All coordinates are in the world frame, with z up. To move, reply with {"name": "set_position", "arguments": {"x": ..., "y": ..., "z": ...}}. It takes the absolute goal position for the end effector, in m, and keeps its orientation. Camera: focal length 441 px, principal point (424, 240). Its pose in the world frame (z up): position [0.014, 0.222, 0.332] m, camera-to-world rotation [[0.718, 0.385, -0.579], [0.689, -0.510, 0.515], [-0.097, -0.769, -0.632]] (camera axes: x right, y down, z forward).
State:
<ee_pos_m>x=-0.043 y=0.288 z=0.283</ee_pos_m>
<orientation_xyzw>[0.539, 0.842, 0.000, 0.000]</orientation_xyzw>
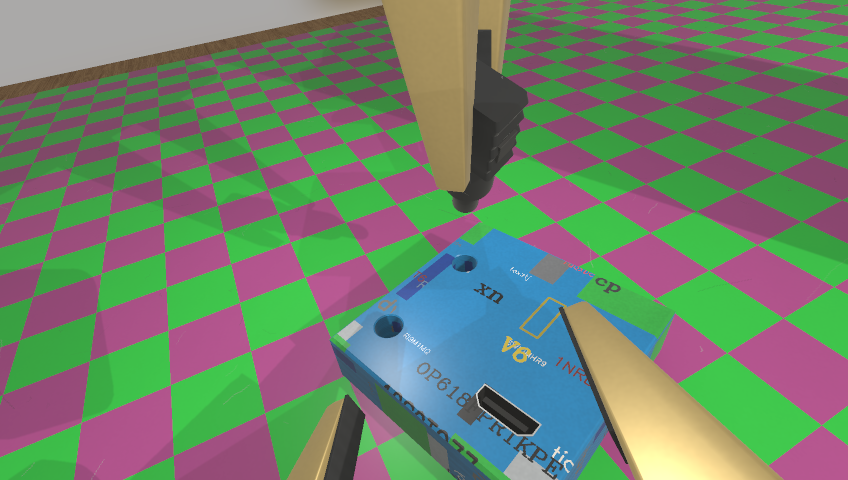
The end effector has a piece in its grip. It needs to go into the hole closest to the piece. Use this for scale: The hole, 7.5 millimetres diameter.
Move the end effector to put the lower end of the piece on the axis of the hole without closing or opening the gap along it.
{"name": "set_position", "arguments": {"x": -0.041, "y": 0.284, "z": 0.283}}
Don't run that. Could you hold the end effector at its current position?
{"name": "set_position", "arguments": {"x": -0.043, "y": 0.288, "z": 0.283}}
